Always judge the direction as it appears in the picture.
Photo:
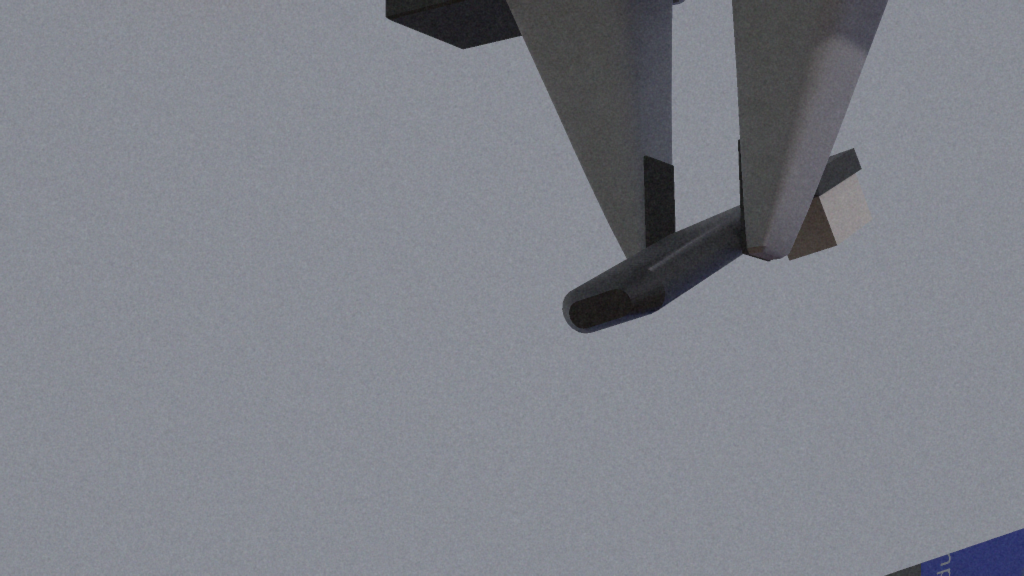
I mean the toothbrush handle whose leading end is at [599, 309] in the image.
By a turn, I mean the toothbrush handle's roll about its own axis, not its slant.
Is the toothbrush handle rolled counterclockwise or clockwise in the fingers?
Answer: Counterclockwise
